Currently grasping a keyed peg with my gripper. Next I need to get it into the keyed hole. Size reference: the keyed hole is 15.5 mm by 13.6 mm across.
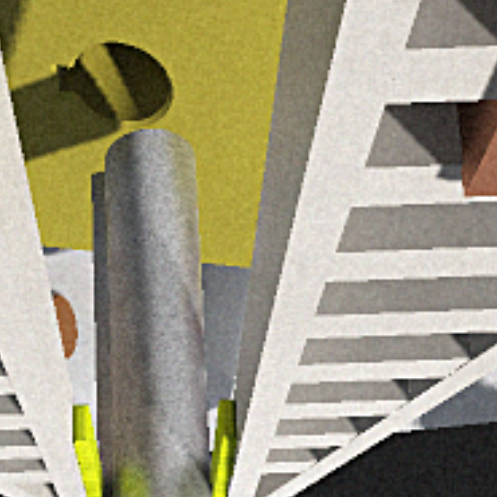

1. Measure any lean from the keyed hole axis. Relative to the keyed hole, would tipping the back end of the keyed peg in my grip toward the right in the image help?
No
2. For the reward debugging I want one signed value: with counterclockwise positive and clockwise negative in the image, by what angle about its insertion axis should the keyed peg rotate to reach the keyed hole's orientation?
-24°
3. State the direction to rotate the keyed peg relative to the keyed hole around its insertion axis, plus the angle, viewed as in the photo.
clockwise, 24°
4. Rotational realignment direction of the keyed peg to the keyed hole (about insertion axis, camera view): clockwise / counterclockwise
clockwise
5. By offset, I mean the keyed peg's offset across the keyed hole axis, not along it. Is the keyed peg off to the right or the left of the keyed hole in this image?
The right
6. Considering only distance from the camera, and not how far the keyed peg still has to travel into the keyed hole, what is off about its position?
It is too close to the camera
